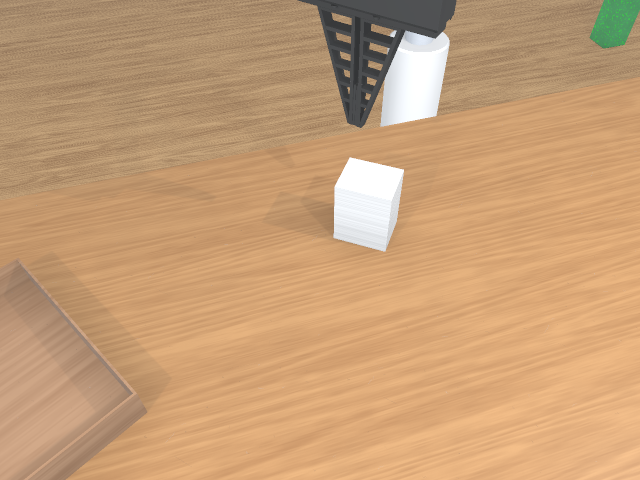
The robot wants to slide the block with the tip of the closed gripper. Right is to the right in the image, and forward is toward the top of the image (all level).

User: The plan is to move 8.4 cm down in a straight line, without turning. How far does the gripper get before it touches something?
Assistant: About 6.3 cm
